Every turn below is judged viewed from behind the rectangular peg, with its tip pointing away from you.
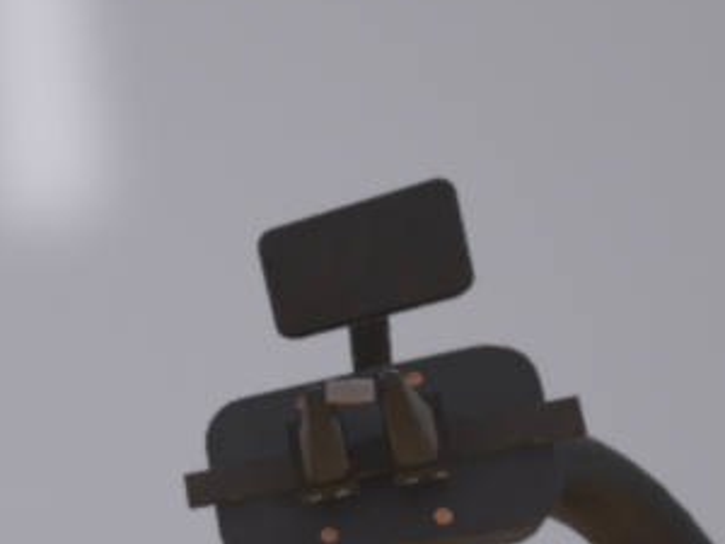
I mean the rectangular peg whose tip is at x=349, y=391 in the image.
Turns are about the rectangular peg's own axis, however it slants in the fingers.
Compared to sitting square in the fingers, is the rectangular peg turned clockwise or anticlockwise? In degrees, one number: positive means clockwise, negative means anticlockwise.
-11
